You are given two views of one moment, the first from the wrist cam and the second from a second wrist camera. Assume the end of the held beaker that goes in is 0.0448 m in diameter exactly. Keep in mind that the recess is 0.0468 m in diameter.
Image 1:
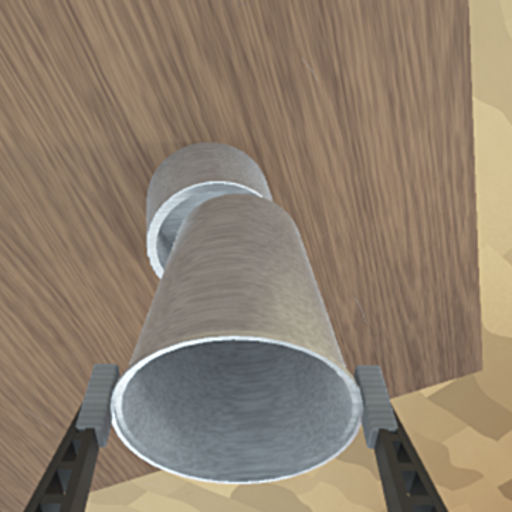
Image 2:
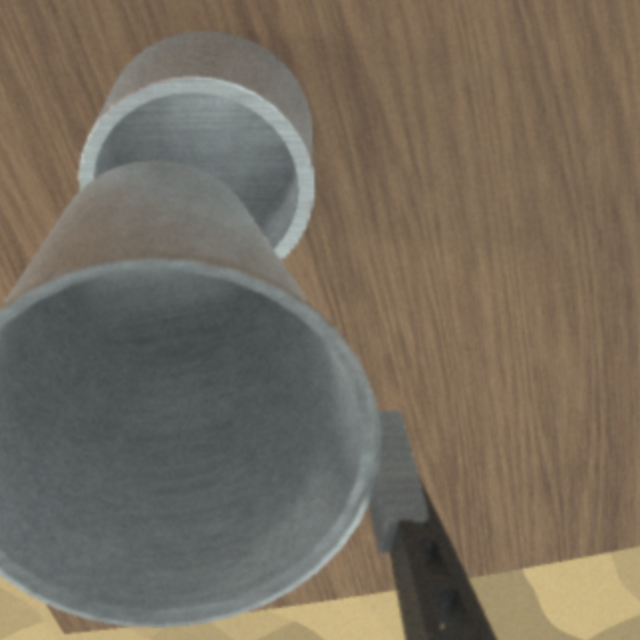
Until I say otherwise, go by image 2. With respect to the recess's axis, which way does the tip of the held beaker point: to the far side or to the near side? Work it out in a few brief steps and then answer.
Tip at (155, 258)
50 mm back along its center line: (156, 376)
If it were straight, that would be at (120, 399)
The difference has a component of 27.4 px to the near side
At about 4.56 px/mm, that's 27.4 / 4.56 = 6.0 mm
Its back end leans asin(6.0 / 50) = 7° that way, so its tip points to the far side
=> far side
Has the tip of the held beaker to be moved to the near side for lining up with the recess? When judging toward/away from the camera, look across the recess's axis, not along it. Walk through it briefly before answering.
Image 2: tip at (155, 258), recess at (195, 189)
Image 1: tip at (238, 247), recess at (216, 246)
Let g be the gap along the axis, d the offset away from image 2's camera, and s the offset to the right in image 2
s ≈ -5.0 mm
In image 2 it looks 16.3 mm out along the axis: 0.44 g + 0.9 d + 0.02 s = 16.3
In image 1 it looks 1.8 mm out along the axis: 0.53 g - 0.81 d - 0.26 s = 1.8
Solving: g = 16.5 mm, d = 10.2 mm
=> yes
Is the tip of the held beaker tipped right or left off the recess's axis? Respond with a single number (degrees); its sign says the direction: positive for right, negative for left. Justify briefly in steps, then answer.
Tip at (155, 258)
50 mm back along its center line: (156, 376)
If it were straight, that would be at (120, 399)
The difference has a component of 30.1 px right
At about 5.77 px/mm, that's 30.1 / 5.77 = 5.2 mm
Its back end leans asin(5.2 / 50) = 6° that way, so its tip points left
=> -6
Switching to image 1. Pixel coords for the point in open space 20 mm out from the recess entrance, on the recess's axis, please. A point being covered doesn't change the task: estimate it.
(220, 275)
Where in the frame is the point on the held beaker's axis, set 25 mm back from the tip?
(238, 294)
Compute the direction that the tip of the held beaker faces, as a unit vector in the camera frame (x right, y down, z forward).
[0.01, -0.75, 0.66]
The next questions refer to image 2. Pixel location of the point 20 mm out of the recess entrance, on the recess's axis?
(186, 230)
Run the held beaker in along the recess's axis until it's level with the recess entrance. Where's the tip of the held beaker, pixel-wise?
(164, 223)
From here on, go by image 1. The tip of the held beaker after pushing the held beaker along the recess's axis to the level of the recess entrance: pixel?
(233, 225)
